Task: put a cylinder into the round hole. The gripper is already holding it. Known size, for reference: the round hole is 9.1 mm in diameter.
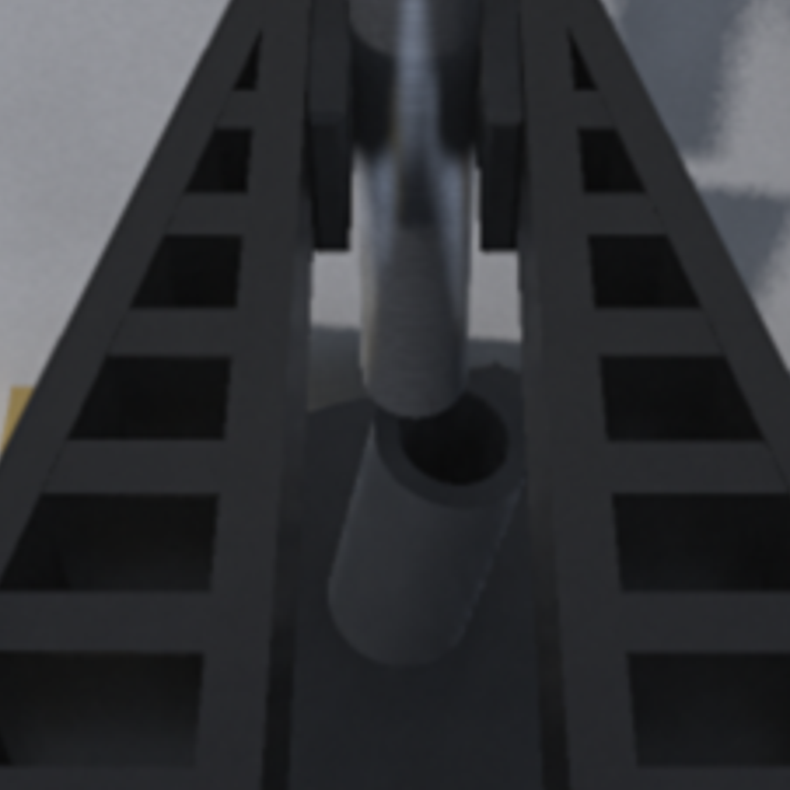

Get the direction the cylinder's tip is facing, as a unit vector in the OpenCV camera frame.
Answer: [0.00, 0.70, 0.71]
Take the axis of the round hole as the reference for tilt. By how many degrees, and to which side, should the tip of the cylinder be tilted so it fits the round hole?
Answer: 9° to the left
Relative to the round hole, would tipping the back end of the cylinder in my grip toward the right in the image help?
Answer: Yes
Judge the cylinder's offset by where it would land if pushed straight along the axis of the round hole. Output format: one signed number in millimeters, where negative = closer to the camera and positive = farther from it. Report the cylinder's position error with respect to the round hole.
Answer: 2.2
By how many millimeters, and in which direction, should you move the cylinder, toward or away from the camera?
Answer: 2.2 mm toward the camera
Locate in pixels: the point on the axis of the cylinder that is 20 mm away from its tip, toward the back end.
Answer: (415, 210)
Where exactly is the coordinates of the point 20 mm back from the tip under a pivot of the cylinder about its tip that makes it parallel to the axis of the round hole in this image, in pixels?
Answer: (461, 213)
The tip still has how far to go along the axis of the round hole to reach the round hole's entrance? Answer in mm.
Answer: 3.4 mm
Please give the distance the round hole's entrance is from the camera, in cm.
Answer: 14.2 cm
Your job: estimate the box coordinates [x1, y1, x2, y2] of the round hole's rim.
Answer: [398, 387, 509, 485]
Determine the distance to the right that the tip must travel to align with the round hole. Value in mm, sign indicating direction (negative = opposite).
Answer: 4.4
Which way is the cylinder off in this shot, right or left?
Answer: It's off to the left.
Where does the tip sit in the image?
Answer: (415, 372)
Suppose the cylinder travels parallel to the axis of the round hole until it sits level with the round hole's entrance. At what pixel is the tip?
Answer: (408, 395)
